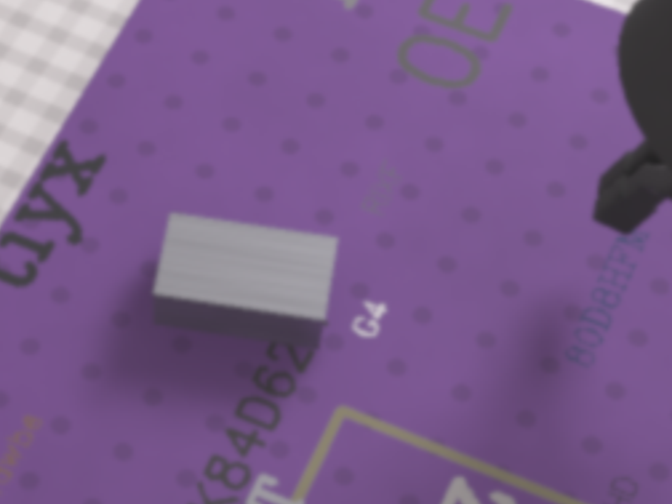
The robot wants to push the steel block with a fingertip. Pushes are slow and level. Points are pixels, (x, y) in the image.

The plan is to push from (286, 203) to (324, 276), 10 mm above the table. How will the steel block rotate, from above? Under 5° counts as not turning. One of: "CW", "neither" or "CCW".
CW
